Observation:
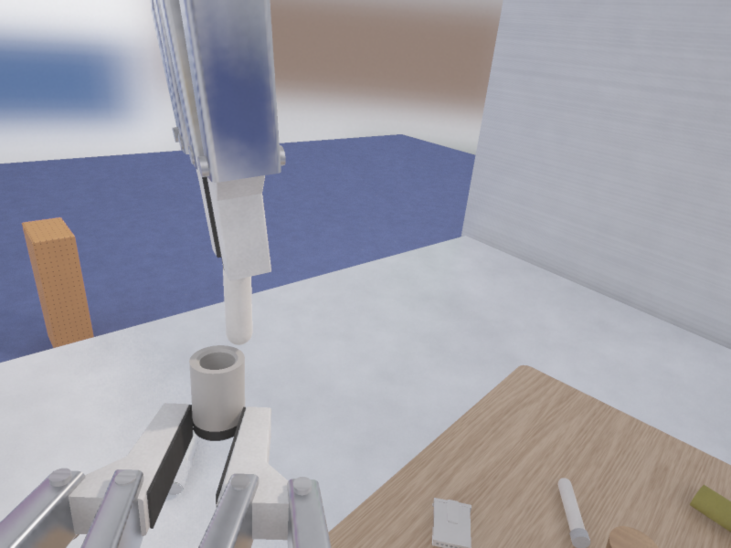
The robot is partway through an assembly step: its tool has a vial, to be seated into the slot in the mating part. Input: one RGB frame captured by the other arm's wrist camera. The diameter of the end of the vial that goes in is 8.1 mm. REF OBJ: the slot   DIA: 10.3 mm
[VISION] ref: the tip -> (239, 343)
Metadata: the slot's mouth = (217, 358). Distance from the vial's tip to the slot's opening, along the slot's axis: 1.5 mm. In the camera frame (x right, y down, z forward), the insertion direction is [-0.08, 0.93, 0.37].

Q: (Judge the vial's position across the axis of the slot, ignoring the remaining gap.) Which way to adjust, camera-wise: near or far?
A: Near.
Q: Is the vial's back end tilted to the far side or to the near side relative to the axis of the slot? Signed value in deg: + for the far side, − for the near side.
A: 6
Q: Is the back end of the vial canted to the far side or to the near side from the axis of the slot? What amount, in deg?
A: 6° to the far side
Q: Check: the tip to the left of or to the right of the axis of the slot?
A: Right
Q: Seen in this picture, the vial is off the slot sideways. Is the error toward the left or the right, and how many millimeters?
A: Toward the right, 6.6 mm
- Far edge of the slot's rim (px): (217, 350)
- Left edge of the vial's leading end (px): (233, 344)
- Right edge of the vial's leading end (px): (245, 343)
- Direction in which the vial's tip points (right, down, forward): [-0.04, 0.96, 0.28]
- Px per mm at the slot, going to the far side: 1.8
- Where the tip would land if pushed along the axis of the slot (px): (239, 348)
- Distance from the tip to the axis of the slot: 8.6 mm
